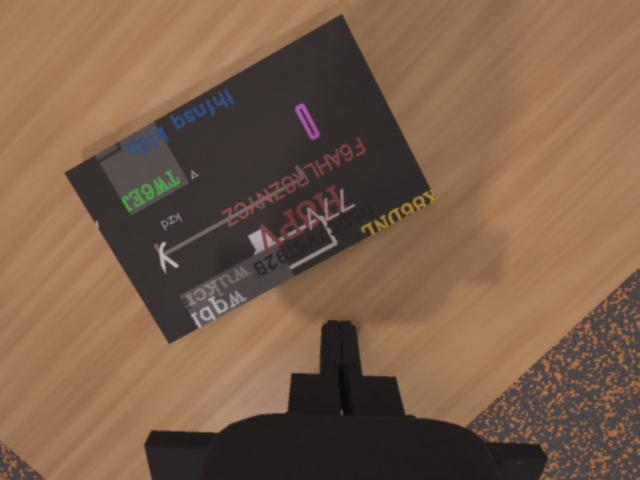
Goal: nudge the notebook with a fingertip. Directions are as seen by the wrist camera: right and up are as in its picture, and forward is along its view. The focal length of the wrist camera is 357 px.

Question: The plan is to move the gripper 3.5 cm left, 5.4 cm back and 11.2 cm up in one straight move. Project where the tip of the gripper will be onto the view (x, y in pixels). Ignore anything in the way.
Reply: (236, 39)

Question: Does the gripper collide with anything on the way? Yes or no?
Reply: No
